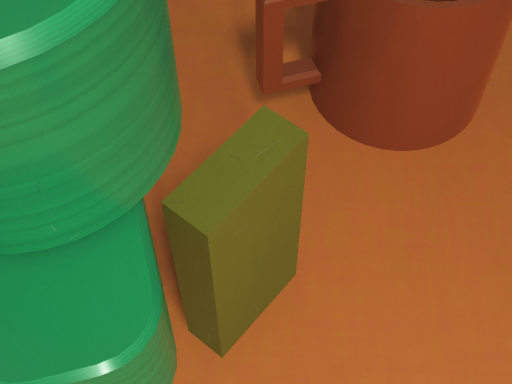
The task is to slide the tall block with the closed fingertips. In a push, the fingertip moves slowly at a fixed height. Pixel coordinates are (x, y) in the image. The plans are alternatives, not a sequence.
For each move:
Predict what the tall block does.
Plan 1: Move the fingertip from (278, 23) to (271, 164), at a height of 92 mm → It starts to tip over.
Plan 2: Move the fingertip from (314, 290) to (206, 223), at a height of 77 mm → It starts to tip over.
